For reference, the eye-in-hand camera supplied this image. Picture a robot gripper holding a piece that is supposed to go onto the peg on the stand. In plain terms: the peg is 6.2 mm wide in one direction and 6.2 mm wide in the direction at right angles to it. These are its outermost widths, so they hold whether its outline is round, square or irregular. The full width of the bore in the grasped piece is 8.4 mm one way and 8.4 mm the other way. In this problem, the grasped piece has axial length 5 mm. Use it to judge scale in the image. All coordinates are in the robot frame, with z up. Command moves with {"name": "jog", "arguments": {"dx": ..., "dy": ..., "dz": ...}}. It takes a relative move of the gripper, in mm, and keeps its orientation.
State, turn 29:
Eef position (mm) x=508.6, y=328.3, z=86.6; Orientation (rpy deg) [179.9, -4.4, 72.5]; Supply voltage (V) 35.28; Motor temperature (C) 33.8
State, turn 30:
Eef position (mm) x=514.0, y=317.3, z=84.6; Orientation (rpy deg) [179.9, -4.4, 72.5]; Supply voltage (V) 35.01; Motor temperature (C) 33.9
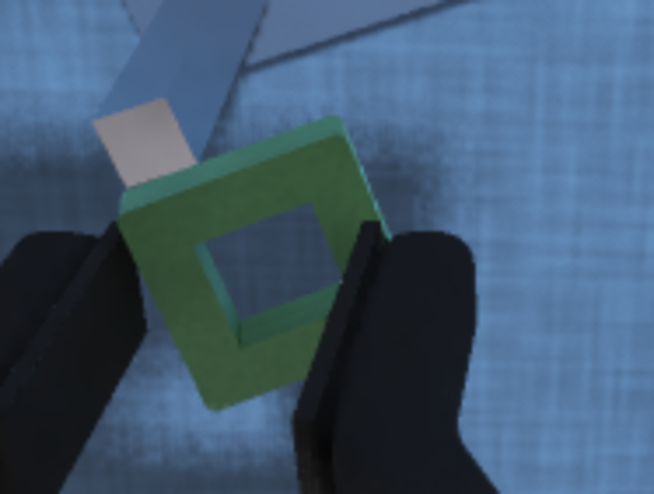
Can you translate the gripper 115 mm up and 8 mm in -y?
{"name": "jog", "arguments": {"dx": 0.0, "dy": -8.0, "dz": 115.0}}
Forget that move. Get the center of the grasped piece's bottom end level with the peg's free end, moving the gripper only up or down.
{"name": "jog", "arguments": {"dx": 0.0, "dy": 0.0, "dz": -17.2}}
